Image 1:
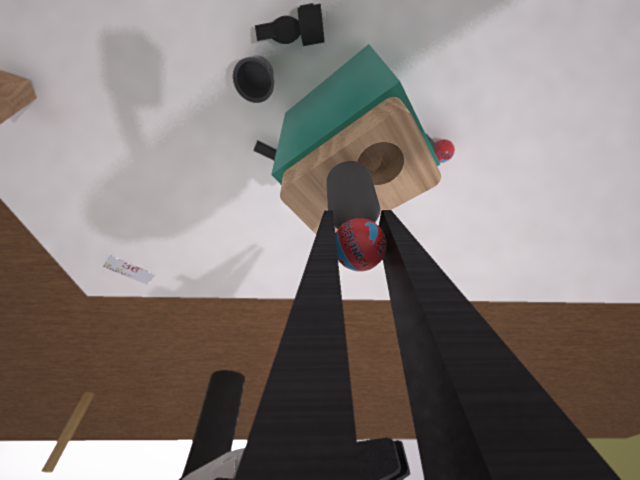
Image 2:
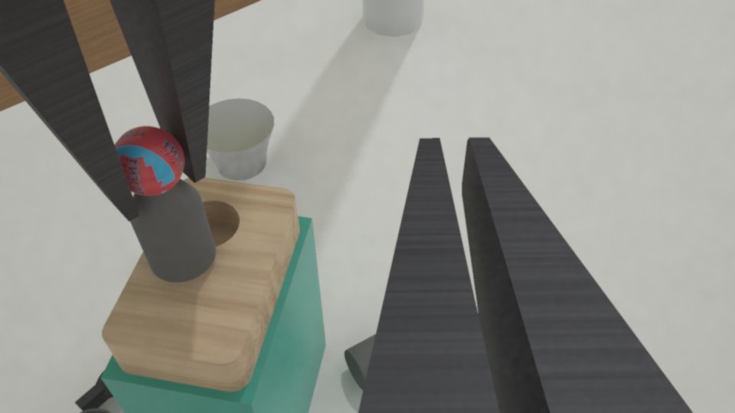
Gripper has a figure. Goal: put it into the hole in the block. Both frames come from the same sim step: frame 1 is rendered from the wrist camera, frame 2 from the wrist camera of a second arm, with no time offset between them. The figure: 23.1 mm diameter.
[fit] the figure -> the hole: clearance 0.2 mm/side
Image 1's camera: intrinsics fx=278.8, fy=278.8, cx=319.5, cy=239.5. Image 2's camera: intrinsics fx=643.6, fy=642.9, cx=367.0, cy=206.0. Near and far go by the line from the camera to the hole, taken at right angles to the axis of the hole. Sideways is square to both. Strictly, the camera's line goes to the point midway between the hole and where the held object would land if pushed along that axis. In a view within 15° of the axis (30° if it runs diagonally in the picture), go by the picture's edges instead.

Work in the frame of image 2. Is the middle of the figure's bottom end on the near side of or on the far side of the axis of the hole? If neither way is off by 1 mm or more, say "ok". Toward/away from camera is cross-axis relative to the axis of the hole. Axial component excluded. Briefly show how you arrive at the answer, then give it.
Image 2: leading end at (183, 256), hole at (207, 223)
Image 1: leading end at (348, 181), hole at (380, 164)
Let g be the gap along the axis, d the offset away from image 2's camera, and s the offset to the right in image 2
s ≈ -11.7 mm
In image 2 it looks -8.5 mm out along the axis: 0.67 g + 0.74 d + 0.03 s = -8.5
In image 1 it looks 1.8 mm out along the axis: 0.51 g - 0.62 d + 0.6 s = 1.8
Solving: g = 1.9 mm, d = -12.7 mm
=> near side
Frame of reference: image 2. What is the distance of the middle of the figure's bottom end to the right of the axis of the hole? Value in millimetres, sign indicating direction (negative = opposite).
-11.7
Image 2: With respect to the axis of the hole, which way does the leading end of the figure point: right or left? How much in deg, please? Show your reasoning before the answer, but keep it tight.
Leading end at (183, 256)
50 mm back along its center line: (145, 153)
If it were straight, that would be at (145, 153)
The difference has a component of 0.0 px right
At about 3.56 px/mm, that's 0.0 / 3.56 = 0.0 mm
Its back end leans asin(0.0 / 50) = 0° that way
=> 0°
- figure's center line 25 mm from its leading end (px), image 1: (353, 210)
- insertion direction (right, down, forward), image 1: [-0.01, -0.68, 0.73]
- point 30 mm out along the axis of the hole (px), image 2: (190, 166)
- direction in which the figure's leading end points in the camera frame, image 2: [0.01, 0.66, 0.75]
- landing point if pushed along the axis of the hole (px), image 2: (184, 259)
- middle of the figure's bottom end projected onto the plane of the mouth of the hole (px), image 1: (348, 179)
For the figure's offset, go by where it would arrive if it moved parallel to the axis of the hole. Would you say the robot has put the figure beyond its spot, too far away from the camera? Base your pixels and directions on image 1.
Yes
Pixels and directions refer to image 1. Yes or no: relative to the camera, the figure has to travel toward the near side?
Yes
